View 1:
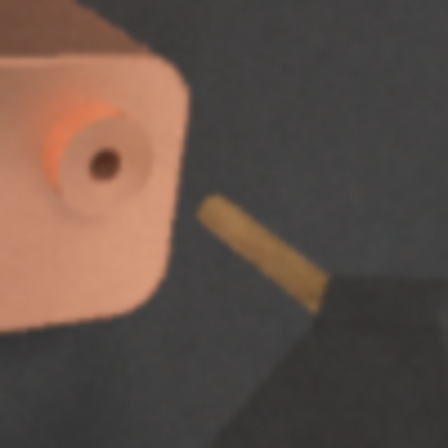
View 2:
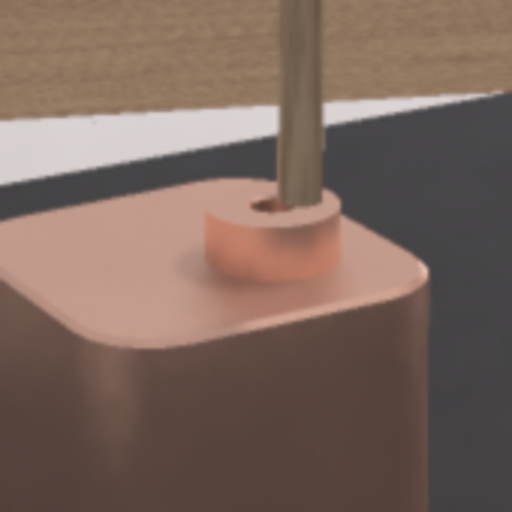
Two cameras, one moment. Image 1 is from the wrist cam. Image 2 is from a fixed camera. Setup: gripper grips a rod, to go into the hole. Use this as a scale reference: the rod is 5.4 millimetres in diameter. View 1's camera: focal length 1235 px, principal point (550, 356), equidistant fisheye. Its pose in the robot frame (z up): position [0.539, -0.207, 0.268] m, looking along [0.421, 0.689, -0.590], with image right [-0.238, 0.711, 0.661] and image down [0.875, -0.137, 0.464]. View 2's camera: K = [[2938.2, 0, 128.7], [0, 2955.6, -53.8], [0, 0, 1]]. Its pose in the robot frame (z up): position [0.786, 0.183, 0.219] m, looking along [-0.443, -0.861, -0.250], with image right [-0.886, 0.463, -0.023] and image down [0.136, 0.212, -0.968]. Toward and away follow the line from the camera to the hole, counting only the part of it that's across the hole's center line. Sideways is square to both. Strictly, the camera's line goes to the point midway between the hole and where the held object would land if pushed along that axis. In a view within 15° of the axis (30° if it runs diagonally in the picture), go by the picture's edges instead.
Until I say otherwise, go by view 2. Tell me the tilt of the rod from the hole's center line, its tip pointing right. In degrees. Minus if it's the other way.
-1
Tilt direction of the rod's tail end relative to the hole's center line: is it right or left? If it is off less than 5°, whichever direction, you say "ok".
ok
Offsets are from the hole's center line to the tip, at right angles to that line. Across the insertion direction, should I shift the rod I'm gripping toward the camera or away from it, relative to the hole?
I should shift it away from the camera.
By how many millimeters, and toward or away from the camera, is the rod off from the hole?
18.4 mm toward the camera.
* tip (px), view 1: (213, 210)
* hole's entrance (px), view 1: (106, 166)
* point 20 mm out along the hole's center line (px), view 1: (158, 213)
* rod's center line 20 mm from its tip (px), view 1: (272, 256)
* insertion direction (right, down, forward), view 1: [-0.66, -0.46, 0.59]
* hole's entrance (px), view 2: (272, 204)
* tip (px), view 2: (299, 200)
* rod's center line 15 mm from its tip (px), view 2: (300, 79)
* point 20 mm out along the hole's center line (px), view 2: (270, 52)
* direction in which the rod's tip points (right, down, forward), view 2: [0.01, 0.97, 0.23]
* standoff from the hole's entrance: 7.0 mm
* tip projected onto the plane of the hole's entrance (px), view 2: (300, 255)
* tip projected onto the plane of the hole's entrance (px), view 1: (194, 195)
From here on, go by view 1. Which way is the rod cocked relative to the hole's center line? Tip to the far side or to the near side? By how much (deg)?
1° to the far side
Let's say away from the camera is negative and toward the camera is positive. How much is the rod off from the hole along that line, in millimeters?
-17.8 mm
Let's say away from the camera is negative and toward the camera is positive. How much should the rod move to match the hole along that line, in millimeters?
+17.8 mm
